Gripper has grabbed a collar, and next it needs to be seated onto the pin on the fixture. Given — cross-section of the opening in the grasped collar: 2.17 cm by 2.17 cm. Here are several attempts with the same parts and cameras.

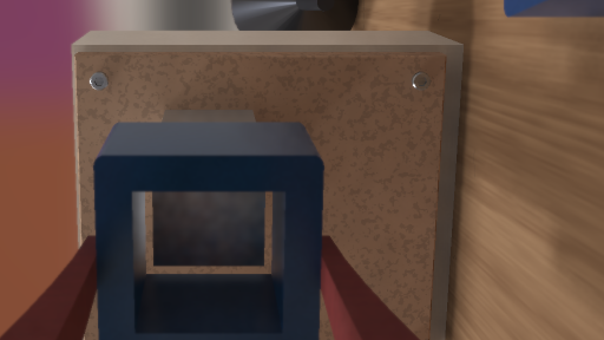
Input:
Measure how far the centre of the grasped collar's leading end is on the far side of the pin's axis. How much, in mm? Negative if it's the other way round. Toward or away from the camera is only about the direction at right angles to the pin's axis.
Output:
0.0
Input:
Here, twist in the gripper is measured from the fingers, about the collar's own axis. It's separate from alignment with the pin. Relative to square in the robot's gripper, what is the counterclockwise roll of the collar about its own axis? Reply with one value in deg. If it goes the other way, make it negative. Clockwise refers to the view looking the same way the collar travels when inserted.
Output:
0.0
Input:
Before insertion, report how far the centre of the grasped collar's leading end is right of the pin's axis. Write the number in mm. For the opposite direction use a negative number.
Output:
0.0
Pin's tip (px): (208, 213)
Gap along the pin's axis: 0.4 mm

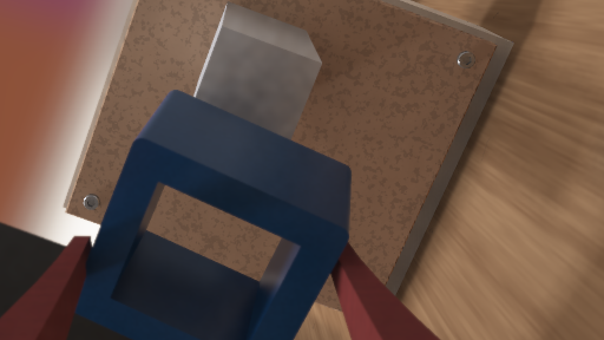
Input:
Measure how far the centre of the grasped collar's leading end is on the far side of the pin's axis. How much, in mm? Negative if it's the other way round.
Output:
16.5
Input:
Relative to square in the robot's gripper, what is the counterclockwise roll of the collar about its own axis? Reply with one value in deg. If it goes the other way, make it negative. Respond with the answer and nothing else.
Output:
-21.6
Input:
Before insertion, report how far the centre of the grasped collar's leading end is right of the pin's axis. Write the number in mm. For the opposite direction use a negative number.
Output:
-4.1
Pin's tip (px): (253, 93)
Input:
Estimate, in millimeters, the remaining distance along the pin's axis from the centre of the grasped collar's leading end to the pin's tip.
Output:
Hard to tell from nearly end-on: roughly 8 to 23 mm. A side view would settle it.

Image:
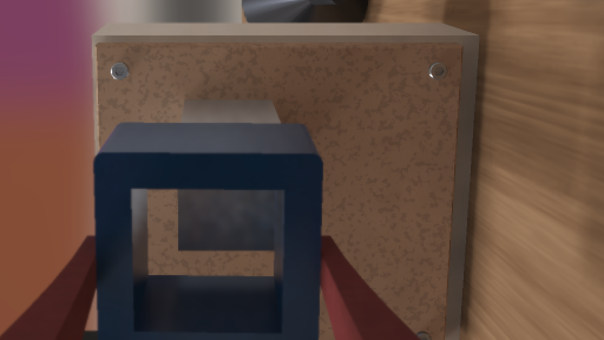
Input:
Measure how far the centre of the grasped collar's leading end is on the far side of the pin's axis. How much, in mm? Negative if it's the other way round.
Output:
1.9
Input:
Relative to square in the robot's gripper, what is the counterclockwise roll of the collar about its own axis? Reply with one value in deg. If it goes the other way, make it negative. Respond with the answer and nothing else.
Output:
0.0
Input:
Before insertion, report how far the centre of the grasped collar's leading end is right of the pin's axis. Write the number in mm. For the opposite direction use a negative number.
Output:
-4.0
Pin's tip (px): (233, 198)
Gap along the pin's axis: 2.6 mm

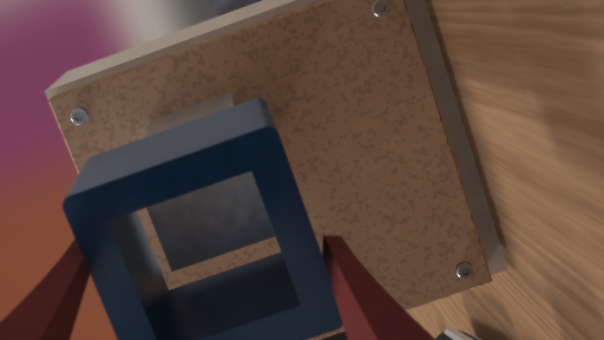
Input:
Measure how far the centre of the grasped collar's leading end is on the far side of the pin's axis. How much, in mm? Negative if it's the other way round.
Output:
0.9
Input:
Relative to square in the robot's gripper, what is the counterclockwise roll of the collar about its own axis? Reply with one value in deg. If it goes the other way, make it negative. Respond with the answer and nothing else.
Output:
20.0
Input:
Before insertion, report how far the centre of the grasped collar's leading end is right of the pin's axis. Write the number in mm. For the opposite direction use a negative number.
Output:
0.3
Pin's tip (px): (204, 205)
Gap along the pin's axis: 2.1 mm

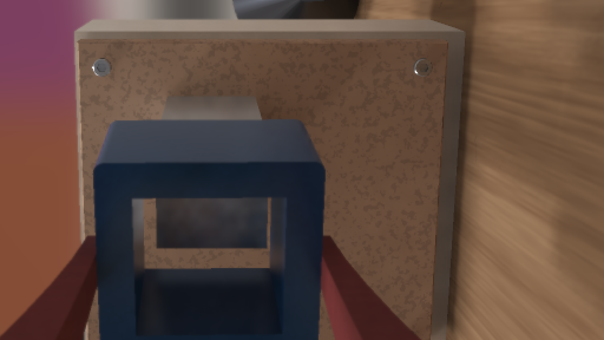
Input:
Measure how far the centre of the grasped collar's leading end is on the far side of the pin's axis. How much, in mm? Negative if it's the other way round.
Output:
2.1
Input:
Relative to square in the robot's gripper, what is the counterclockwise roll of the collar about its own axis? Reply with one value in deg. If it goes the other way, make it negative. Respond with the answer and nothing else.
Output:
0.0
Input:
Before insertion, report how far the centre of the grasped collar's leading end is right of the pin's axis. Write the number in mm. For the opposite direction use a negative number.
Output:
-0.8
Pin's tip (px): (211, 195)
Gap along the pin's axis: 1.5 mm

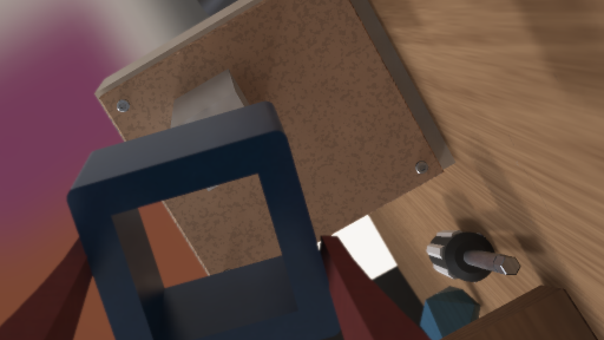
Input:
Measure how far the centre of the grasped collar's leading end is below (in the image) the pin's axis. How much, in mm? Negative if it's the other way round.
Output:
-3.8
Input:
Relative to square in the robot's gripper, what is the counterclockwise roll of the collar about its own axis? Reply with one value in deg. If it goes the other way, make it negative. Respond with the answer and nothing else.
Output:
16.6
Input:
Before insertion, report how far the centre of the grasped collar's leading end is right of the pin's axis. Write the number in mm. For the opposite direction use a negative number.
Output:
-5.0
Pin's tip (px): (221, 142)
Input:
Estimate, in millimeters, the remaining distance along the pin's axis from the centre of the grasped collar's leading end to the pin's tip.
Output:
Hard to tell from nearly end-on: roughly 57 to 77 mm. A side view would settle it.

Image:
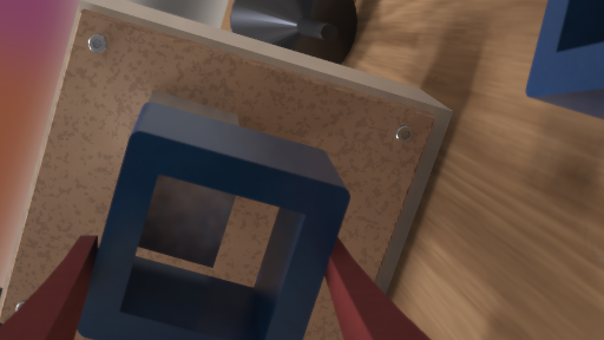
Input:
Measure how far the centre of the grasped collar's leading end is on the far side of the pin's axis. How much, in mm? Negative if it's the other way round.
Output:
1.7
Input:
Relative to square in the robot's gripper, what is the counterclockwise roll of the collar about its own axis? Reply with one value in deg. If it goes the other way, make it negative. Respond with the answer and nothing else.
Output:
-16.0
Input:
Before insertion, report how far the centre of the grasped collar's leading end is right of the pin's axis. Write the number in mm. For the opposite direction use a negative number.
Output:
6.2
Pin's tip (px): (175, 202)
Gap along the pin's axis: 0.1 mm

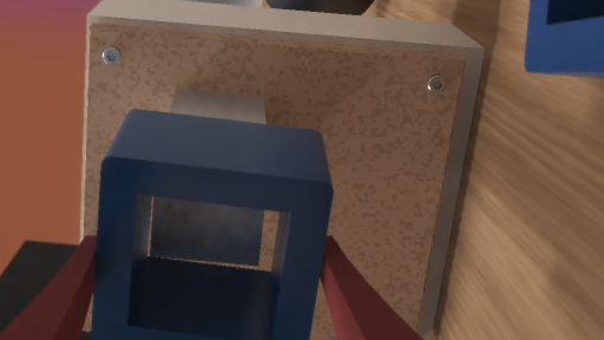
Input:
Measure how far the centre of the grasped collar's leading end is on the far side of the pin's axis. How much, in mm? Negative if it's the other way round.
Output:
-1.5
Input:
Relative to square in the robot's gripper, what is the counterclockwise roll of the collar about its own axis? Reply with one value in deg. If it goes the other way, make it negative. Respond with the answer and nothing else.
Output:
-5.7
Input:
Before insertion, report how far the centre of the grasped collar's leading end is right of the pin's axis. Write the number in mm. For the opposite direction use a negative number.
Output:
1.1
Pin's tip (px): (208, 211)
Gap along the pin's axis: 1.4 mm
